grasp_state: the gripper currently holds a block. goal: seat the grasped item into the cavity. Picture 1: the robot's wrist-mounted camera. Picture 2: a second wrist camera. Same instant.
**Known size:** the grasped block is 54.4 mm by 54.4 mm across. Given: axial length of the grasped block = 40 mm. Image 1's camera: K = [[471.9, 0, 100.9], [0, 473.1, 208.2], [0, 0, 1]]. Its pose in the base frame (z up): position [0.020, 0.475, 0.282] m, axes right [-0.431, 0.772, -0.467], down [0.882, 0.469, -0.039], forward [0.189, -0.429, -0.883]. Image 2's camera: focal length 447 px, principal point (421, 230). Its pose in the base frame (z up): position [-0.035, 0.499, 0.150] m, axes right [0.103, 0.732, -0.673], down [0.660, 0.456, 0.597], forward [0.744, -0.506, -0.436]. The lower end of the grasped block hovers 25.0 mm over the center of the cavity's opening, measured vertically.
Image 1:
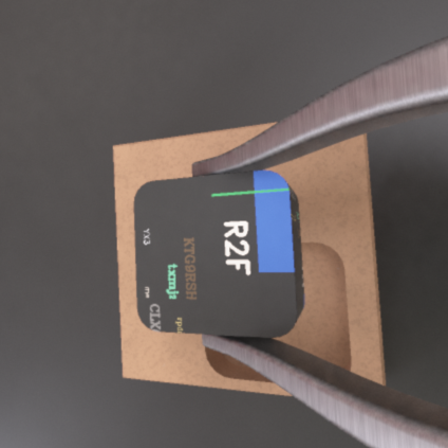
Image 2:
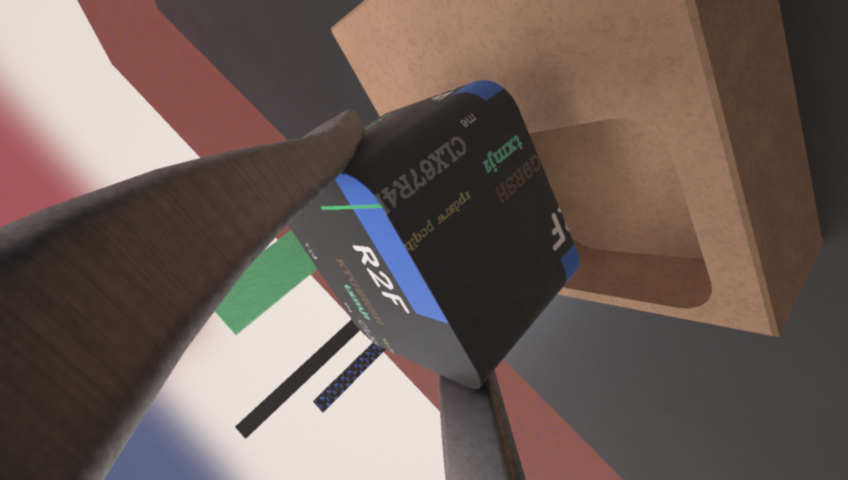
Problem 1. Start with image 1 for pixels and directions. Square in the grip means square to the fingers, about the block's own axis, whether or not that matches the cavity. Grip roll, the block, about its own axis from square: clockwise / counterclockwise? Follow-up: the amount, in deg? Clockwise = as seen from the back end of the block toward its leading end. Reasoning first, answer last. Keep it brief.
Across its leading end, its midline runs from (228, 188) to (234, 319)
Square in the fingers, that would run from (228, 188) to (234, 319)
So it's rolled about 0°
So: 0°
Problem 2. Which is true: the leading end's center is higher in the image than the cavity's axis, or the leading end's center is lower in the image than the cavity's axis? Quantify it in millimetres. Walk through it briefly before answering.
Leading end at (231, 252), cavity at (270, 312)
Gap along the axis ≈ 25.0 mm
Pushed straight in, it lands at (243, 250)
Its miss has a component of 60.9 px up in the image
Scale that way ≈ 2.2 px/mm
Offset = 60.9 / 2.2 = 27.7 mm
So: higher, 27.7 mm
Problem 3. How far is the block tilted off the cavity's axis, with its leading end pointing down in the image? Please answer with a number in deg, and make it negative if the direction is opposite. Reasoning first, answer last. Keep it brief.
Leading end at (231, 252)
30 mm back along its center line: (214, 253)
If it were straight, that would be at (213, 256)
The difference has a component of 2.8 px up in the image
At about 2.78 px/mm, that's 2.8 / 2.78 = 1.0 mm
Its back end leans asin(1.0 / 30) = 2° that way, so its leading end points down in the image
So: 2
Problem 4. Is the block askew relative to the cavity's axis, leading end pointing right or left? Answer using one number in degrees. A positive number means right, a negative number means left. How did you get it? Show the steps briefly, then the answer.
Leading end at (231, 252)
30 mm back along its center line: (214, 253)
If it were straight, that would be at (213, 256)
The difference has a component of 1.9 px right
At about 2.75 px/mm, that's 1.9 / 2.75 = 0.7 mm
Its back end leans asin(0.7 / 30) = 1° that way, so its leading end points left
So: -1
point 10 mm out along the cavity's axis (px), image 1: (267, 316)
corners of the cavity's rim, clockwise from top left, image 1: (199, 245), (342, 241), (353, 390), (206, 376)
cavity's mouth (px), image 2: (583, 220)
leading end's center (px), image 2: (469, 190)
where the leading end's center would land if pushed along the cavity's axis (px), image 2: (521, 143)
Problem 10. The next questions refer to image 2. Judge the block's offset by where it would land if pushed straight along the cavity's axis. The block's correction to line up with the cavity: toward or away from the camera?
Away
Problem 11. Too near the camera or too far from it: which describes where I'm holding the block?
Too near the camera.
